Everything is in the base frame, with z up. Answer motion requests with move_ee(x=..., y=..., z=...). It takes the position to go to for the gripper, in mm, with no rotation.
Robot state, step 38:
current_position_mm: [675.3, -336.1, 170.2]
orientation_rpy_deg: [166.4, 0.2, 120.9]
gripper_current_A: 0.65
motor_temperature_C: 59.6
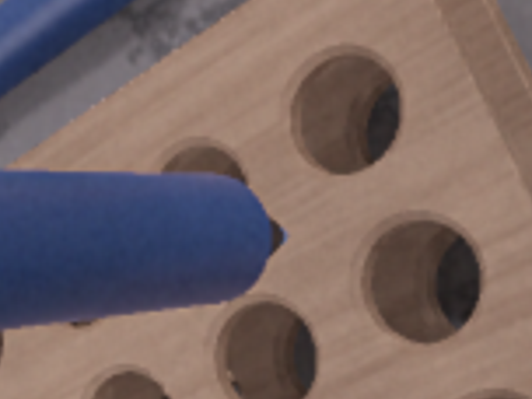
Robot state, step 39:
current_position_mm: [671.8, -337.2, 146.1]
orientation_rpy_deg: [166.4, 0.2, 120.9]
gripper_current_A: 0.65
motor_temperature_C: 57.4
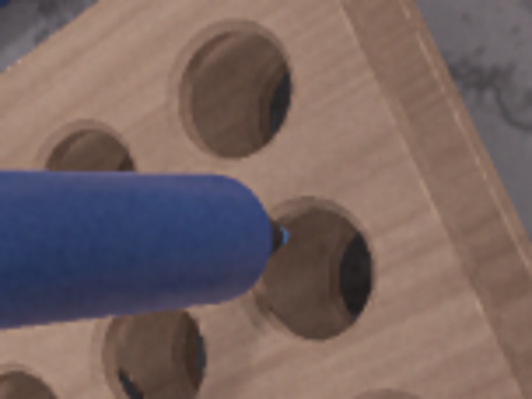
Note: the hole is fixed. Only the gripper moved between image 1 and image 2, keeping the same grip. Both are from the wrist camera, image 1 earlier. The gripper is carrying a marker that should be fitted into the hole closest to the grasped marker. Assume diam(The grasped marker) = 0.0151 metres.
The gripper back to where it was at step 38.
move_ee(x=675.3, y=-336.1, z=170.2)
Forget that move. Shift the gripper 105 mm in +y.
move_ee(x=671.8, y=-232.2, z=146.1)
